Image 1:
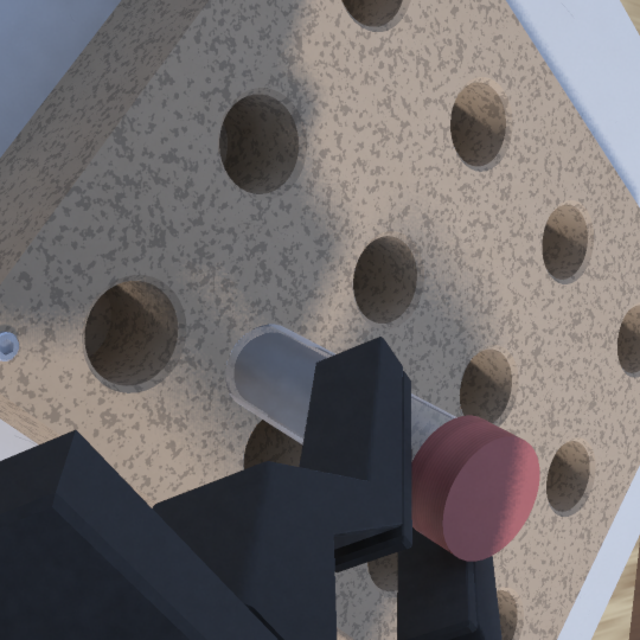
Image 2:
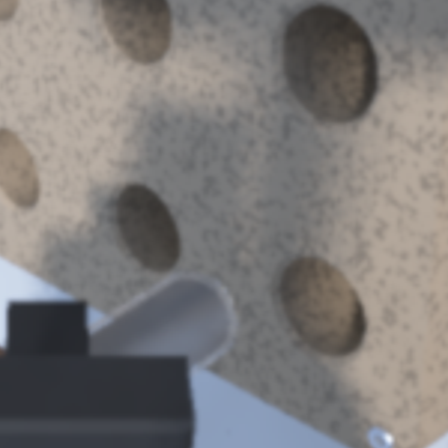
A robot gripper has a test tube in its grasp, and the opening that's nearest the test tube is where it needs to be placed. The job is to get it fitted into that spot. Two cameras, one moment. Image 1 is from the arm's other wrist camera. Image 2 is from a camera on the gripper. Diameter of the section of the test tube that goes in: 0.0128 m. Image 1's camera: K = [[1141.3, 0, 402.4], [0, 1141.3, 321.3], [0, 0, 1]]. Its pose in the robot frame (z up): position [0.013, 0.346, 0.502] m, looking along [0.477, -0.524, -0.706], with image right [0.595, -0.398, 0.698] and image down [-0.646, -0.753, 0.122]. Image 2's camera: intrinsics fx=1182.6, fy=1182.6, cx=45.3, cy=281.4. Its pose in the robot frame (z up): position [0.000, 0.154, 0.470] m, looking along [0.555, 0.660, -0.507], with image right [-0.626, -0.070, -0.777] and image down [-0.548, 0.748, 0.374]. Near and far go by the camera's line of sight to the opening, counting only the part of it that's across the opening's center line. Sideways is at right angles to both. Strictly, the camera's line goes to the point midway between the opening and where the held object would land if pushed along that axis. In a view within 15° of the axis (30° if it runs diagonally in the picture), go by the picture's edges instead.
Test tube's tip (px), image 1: (259, 364)
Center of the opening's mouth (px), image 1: (136, 334)
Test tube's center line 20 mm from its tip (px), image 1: (343, 413)
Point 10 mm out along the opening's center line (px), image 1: (172, 343)
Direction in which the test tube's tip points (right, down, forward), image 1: [-0.64, -0.29, 0.71]
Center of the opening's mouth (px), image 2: (316, 309)
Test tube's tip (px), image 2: (202, 310)
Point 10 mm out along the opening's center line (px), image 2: (270, 336)
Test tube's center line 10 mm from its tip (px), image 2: (159, 340)
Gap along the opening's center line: 20.3 mm
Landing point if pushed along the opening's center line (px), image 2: (301, 257)
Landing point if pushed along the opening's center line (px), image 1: (181, 345)
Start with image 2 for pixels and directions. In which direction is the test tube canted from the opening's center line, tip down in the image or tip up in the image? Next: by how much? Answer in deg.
4 deg up
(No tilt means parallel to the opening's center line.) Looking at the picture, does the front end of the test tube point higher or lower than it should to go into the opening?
higher
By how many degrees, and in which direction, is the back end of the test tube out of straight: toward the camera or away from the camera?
10°, toward the camera
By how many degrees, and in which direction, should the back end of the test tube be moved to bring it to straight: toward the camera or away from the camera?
10°, away from the camera
